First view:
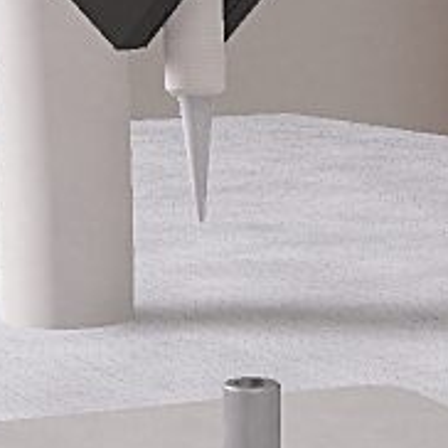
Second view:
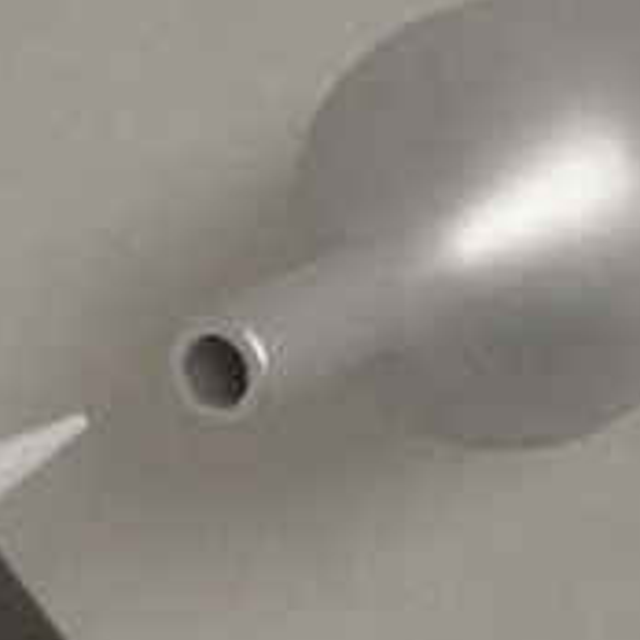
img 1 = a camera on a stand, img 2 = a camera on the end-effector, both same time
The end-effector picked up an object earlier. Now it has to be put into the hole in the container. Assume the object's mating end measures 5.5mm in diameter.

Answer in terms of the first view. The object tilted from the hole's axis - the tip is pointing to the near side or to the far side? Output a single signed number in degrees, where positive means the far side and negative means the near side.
-3

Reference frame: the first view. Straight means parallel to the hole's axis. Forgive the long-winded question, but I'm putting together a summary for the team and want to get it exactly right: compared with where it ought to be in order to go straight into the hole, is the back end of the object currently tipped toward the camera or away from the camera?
Away
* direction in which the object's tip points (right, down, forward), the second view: [0.56, -0.37, 0.74]

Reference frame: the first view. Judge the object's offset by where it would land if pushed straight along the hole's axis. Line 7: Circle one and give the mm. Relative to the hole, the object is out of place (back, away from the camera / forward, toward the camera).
Back, away from the camera, 1.4 mm

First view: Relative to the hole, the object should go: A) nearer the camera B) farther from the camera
A

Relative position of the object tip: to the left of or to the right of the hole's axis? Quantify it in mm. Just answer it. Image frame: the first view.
left, 8.0 mm

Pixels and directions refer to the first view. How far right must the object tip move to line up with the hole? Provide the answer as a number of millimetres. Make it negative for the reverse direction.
8.0
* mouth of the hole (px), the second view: (215, 371)
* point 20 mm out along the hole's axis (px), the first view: (251, 259)
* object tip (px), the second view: (80, 421)
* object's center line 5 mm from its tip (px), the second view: (38, 445)
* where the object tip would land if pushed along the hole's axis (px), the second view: (287, 320)
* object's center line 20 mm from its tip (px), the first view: (195, 95)
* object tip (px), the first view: (201, 222)

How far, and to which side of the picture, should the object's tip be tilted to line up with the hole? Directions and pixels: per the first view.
2° to the left

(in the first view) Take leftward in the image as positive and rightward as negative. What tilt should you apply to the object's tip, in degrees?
2°
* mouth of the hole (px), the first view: (251, 382)
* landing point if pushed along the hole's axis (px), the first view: (201, 380)

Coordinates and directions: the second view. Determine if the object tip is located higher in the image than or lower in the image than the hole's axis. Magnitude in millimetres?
higher, 1.1 mm
